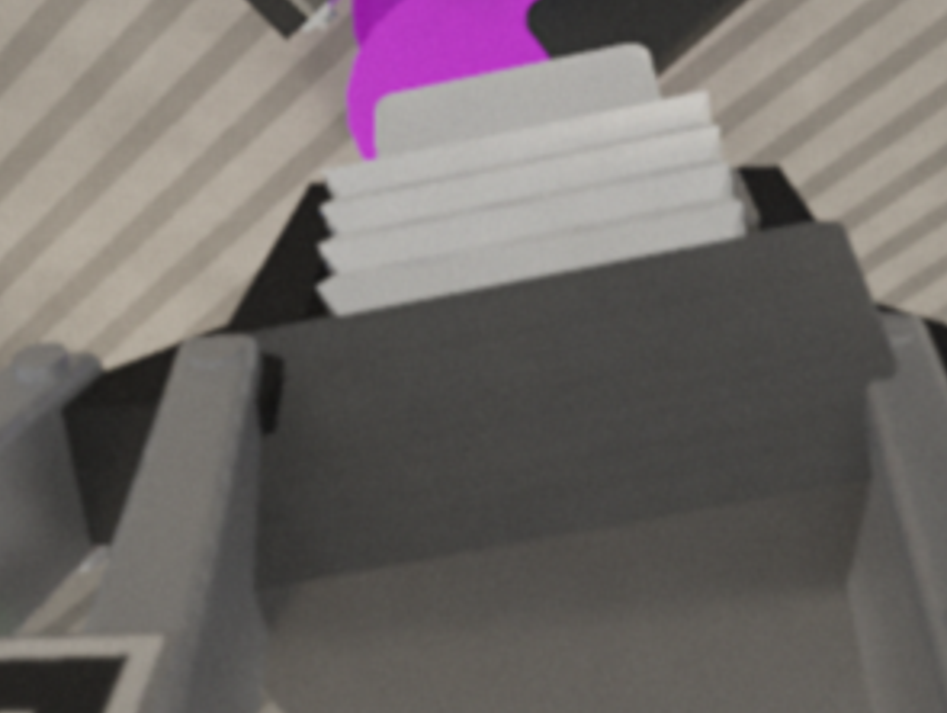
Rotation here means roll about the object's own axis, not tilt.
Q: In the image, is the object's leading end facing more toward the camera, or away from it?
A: Away
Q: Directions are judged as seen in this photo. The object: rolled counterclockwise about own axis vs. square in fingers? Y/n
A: Yes
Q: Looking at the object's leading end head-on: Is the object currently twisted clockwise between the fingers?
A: Yes
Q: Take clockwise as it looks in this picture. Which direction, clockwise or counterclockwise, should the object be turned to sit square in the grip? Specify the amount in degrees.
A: 9 degrees clockwise
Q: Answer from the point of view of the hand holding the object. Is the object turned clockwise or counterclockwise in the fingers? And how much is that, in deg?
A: 9 degrees counterclockwise
